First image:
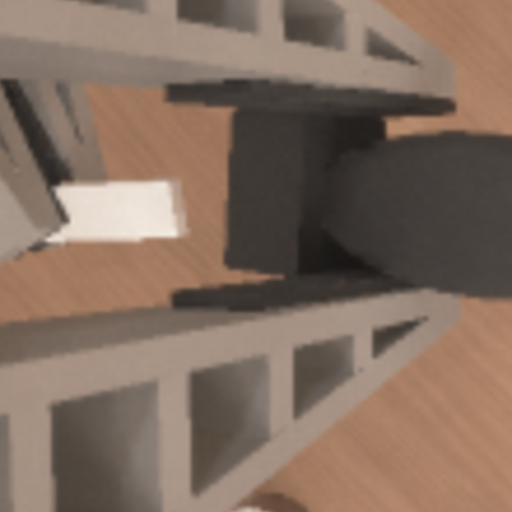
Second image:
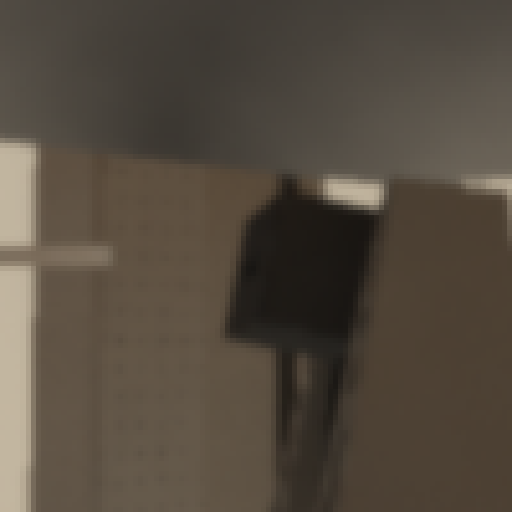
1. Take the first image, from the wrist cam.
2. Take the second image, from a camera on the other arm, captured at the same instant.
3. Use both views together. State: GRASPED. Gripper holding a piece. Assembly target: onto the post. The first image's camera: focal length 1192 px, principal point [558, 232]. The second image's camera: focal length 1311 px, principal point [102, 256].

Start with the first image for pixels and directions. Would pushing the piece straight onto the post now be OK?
No. Swing the piece's back end 7° toward the top of the picture and 11° to the far side, pivoting on its leading end. Twist it 9° counterclockwise, as seen from its back end. Shift the piece 1.6 mm toward the bottom of the picture and 1.2 mm to the far side. Then slide it straight on.
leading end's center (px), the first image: [269, 188]
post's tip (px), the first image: [178, 208]
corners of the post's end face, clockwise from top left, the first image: [168, 181], [179, 178], [188, 233], [177, 237]
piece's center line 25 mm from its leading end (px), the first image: [470, 211]
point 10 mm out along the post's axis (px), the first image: [259, 204]
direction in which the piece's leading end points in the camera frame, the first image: [-0.85, -0.10, 0.52]
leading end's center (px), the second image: [251, 267]
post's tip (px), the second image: [111, 256]
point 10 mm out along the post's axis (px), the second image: [225, 256]
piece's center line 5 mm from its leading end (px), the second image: [306, 279]
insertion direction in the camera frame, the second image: [-1.00, 0.00, 0.02]
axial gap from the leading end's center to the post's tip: 12.1 mm
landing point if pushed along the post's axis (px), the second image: [111, 267]
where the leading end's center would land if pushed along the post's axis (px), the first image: [170, 193]
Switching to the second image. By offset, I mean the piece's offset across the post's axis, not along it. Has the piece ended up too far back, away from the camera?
No
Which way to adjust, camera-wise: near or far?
Far.
